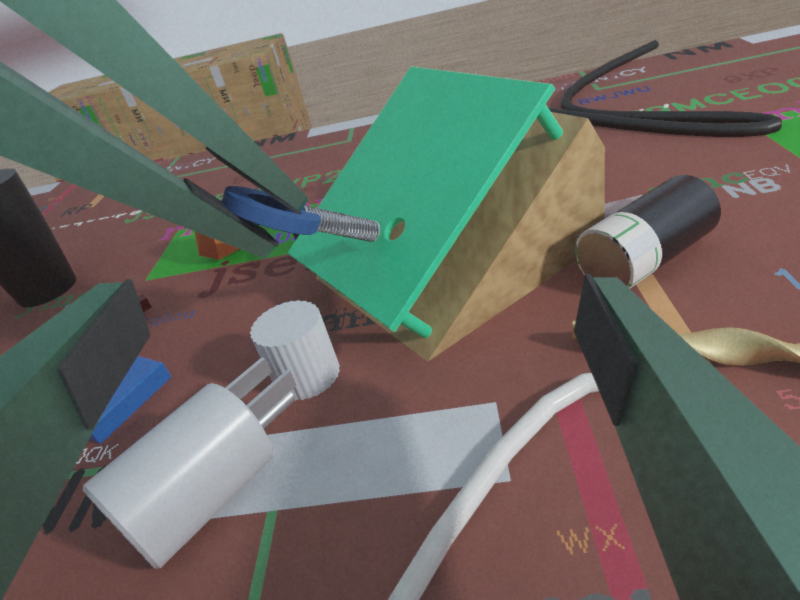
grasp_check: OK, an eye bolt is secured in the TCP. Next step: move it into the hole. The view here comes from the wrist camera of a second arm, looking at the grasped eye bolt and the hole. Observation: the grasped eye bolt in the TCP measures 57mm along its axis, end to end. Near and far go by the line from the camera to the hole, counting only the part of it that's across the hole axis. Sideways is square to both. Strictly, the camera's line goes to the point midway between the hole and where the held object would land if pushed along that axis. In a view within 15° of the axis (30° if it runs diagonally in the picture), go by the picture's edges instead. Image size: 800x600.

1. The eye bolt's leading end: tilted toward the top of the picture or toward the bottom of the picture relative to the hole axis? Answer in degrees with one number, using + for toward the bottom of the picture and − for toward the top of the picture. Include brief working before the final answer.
Leading end at x=373, y=231
50 mm back along its center line: x=246, y=204
If it were straight, that would be at x=270, y=152
The difference has a component of 55.7 px toward the bottom of the picture
At about 3.24 px/mm, that's 55.7 / 3.24 = 17.2 mm
Its rear end leans asin(17.2 / 50) = 20° that way, so its leading end points toward the top of the picture
Final answer: -20
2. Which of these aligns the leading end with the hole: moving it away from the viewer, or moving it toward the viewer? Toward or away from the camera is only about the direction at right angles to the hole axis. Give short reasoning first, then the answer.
Leading end at x=373, y=231, hole at x=394, y=228
Gap along the axis ≈ 3.4 mm
Pushed straight in, it lands at x=379, y=236
Its miss has a component of 7.4 px away from the viewer
Scale that way ≈ 1.7 px/mm
Offset = 7.4 / 1.7 = 4.4 mm
Final answer: toward
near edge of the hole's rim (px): x=401, y=233
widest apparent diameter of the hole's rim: 25 px
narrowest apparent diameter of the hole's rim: 16 px
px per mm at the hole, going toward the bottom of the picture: 2.7
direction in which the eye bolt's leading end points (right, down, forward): [0.76, 0.09, 0.65]
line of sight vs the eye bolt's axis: 53°
